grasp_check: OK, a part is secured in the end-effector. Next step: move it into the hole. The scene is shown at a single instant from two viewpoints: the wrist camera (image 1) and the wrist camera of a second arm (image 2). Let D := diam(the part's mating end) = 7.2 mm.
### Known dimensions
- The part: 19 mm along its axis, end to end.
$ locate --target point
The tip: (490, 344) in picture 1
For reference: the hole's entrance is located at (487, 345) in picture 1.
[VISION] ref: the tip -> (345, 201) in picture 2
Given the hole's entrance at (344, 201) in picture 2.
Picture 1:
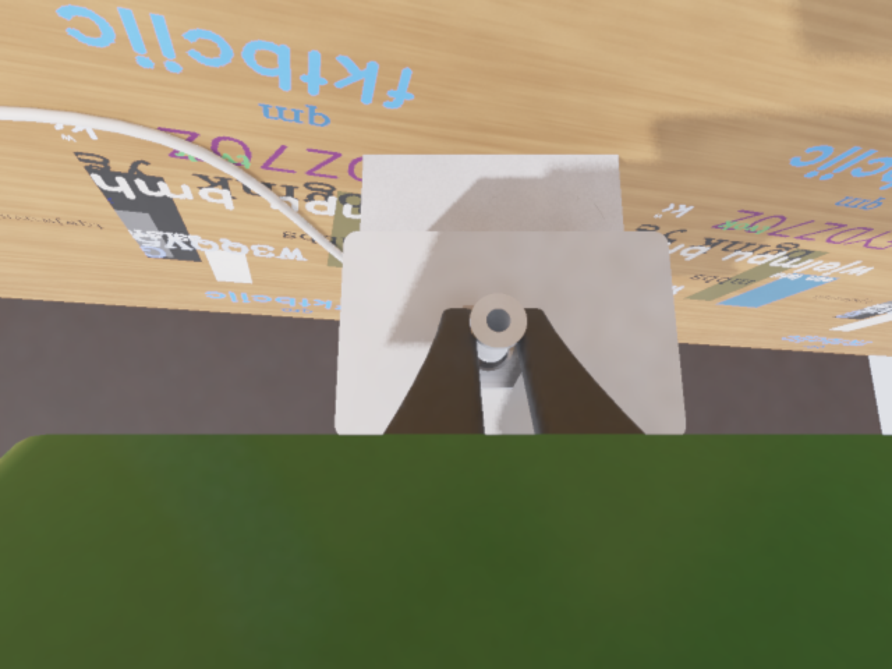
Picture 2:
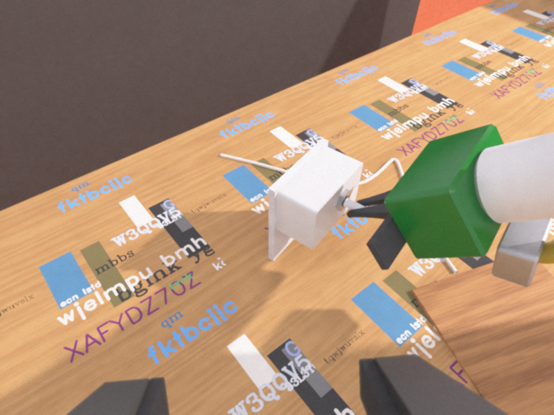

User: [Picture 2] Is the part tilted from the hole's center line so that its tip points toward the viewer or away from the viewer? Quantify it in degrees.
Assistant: 0.0°

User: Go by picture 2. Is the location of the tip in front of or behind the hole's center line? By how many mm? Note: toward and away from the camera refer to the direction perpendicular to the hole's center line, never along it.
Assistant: 0.3 mm in front

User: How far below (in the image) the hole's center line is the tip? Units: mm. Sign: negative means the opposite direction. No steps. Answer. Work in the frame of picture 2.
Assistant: 0.3
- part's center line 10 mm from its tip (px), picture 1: (494, 332)
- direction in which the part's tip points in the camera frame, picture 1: [0.00, 0.23, 0.97]
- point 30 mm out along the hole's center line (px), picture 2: (378, 217)
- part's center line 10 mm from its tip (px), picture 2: (356, 207)
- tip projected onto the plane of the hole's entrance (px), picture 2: (344, 201)
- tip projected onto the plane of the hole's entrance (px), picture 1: (490, 345)

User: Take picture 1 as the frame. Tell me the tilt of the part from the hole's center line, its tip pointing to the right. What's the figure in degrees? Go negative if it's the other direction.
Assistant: -0.1

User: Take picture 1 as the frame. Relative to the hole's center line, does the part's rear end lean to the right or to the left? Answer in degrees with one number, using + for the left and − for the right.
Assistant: -0.1
